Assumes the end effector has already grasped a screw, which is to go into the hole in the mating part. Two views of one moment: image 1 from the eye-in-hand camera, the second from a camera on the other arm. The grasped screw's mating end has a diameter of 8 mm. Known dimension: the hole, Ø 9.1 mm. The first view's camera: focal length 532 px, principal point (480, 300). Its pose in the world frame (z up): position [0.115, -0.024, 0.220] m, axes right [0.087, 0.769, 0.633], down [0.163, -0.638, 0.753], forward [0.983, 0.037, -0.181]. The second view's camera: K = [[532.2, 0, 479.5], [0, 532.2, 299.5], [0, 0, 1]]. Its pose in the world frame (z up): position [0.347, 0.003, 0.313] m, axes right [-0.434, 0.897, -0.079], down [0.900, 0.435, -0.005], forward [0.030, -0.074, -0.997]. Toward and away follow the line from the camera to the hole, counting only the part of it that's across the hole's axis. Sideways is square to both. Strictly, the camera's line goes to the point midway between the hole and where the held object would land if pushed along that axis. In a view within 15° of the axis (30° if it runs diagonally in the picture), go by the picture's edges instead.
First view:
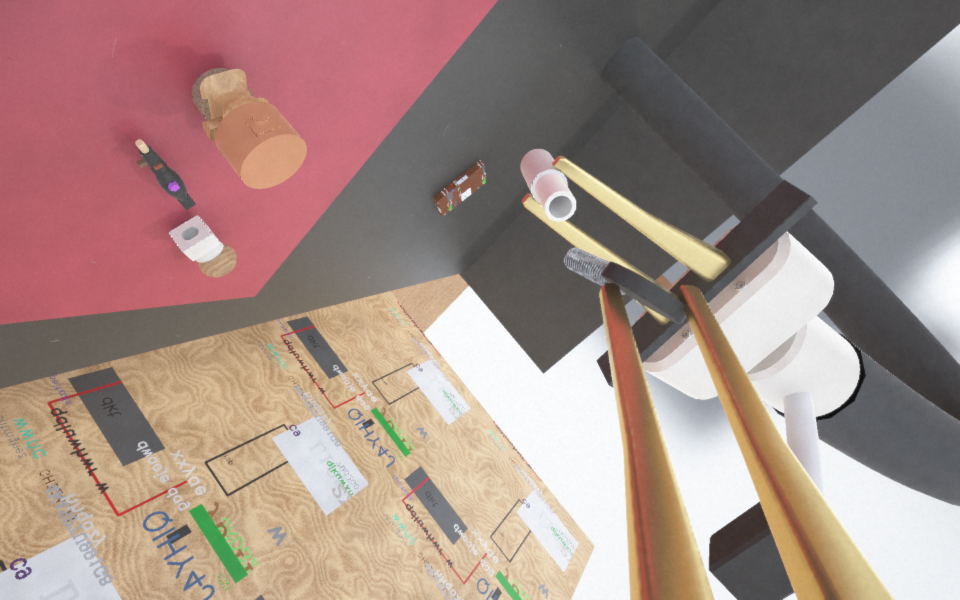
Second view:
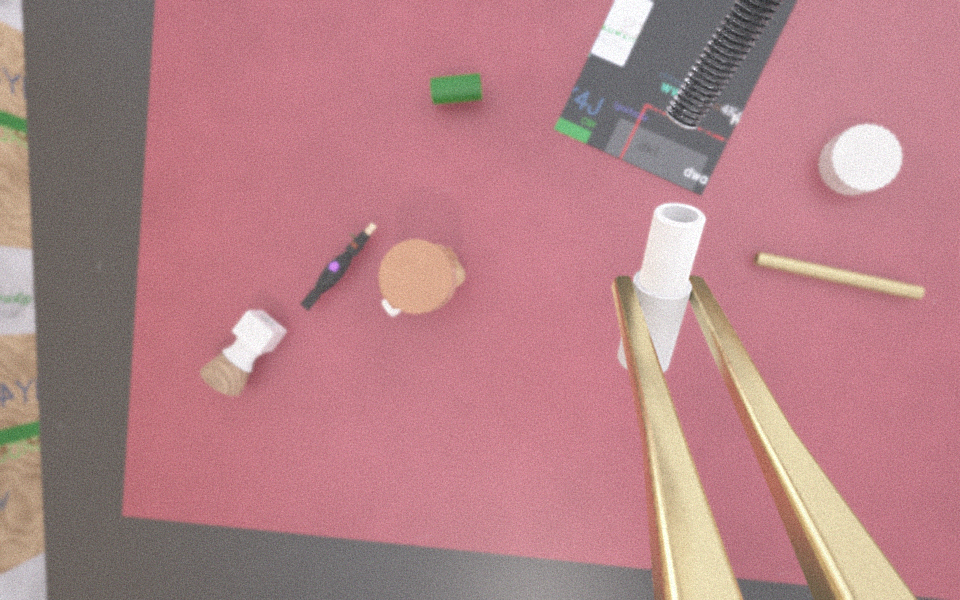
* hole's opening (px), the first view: (560, 207)
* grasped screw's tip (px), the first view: (573, 258)
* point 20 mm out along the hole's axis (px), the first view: (573, 229)
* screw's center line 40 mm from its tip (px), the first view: (650, 295)
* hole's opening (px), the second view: (679, 213)
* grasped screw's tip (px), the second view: (680, 119)
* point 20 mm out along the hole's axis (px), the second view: (699, 135)
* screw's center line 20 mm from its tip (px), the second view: (742, 25)
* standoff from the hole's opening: 2.51 cm
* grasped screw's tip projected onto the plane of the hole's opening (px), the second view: (656, 223)
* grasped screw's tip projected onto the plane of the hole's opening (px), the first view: (558, 228)

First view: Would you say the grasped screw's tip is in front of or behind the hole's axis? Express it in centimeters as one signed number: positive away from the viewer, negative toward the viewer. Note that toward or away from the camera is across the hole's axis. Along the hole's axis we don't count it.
0.74

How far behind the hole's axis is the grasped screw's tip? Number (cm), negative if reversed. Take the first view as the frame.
0.74

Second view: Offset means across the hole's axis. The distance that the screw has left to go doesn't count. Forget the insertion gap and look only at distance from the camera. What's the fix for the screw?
Move it away from the camera.

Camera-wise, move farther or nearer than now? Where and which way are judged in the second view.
Farther
